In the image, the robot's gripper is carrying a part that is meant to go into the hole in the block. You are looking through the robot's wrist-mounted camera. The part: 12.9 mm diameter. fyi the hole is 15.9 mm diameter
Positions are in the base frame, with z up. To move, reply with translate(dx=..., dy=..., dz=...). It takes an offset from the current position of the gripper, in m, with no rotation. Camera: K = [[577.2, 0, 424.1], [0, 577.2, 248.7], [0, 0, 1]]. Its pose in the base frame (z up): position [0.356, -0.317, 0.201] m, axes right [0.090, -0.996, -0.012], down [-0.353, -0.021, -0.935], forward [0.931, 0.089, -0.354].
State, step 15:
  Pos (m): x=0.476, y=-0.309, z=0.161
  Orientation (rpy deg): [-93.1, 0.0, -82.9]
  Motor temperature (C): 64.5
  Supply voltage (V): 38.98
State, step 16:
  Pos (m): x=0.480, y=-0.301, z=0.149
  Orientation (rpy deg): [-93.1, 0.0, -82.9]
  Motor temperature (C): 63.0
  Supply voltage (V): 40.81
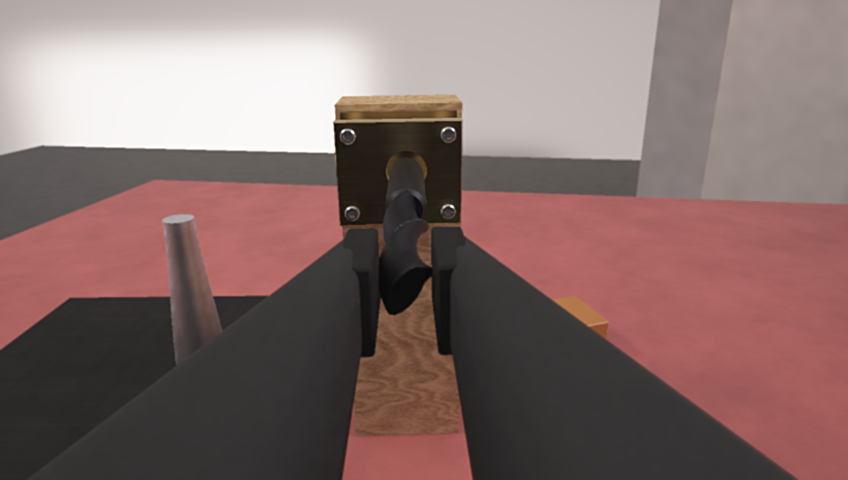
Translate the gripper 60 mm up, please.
translate(dx=0.000, dy=0.000, dz=0.060)
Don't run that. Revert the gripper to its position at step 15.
translate(dx=-0.004, dy=-0.008, dz=0.012)
